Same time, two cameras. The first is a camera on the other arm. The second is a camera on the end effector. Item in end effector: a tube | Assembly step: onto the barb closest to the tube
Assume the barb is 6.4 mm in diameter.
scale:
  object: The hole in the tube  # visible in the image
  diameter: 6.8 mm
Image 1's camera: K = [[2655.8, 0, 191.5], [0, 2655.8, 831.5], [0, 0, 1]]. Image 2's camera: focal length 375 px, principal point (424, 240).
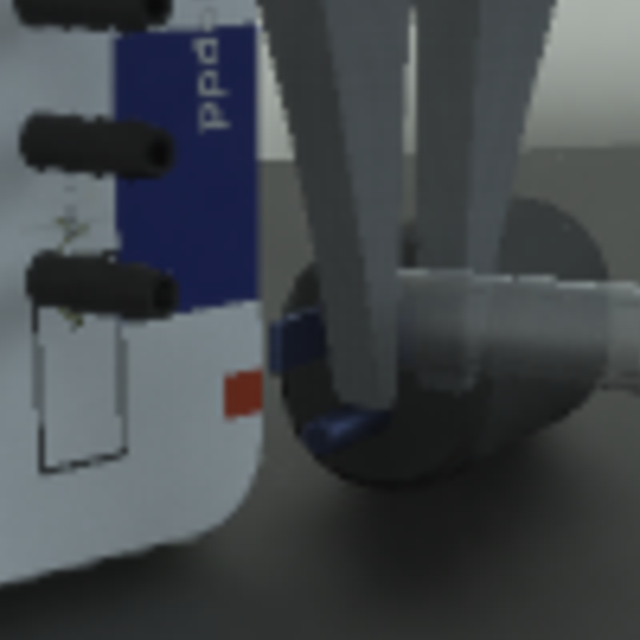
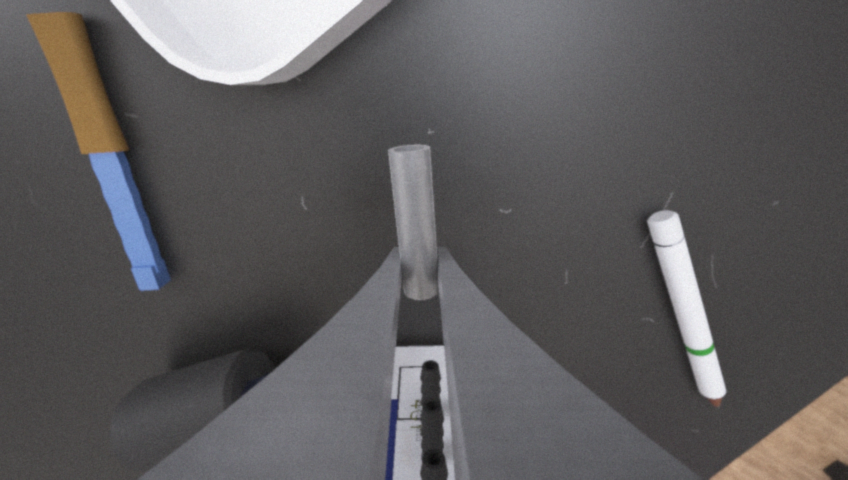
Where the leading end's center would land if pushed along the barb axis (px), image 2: (423, 367)
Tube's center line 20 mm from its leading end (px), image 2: (415, 220)
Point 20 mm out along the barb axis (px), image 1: (297, 317)
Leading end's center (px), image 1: (354, 313)
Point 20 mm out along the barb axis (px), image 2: (429, 307)

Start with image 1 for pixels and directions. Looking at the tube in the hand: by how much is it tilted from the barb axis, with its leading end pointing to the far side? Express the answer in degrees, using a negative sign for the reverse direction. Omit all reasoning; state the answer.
-2.9

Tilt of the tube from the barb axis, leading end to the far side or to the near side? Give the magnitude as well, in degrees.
2.9° to the near side

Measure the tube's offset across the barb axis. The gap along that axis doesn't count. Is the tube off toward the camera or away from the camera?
away from the camera
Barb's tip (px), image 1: (163, 296)

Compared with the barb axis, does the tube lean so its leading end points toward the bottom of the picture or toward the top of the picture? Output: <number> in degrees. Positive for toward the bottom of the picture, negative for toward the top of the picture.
2.4

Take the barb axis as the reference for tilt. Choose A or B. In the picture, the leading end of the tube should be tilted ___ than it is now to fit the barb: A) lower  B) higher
B
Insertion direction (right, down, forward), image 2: [0.02, 0.93, 0.38]
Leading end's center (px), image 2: (421, 290)
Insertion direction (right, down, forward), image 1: [-0.69, -0.24, 0.69]
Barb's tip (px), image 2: (430, 365)

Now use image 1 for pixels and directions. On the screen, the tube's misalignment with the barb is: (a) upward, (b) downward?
(a) upward

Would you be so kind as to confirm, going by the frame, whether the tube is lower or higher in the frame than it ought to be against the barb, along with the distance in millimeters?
Higher, 1.3 mm
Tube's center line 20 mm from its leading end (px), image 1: (516, 328)
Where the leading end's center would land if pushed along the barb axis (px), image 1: (177, 286)
